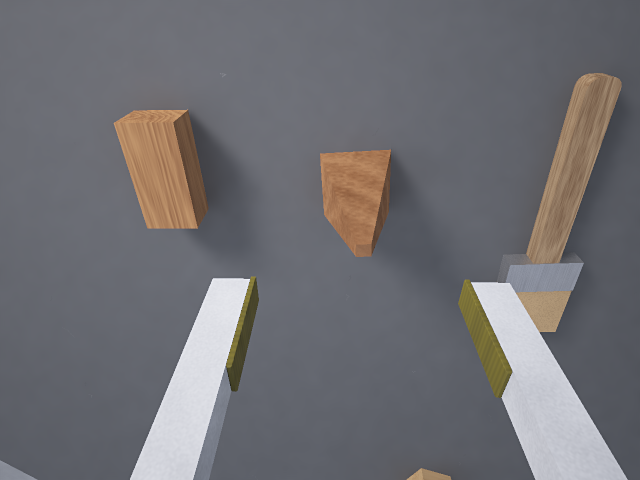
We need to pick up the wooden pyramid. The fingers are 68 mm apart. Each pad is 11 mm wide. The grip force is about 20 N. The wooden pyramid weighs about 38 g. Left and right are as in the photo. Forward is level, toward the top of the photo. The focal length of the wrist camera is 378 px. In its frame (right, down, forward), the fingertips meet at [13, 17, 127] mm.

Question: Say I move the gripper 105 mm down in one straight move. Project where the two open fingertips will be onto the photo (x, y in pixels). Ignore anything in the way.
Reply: [288, 166] and [408, 167]

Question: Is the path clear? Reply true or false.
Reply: true
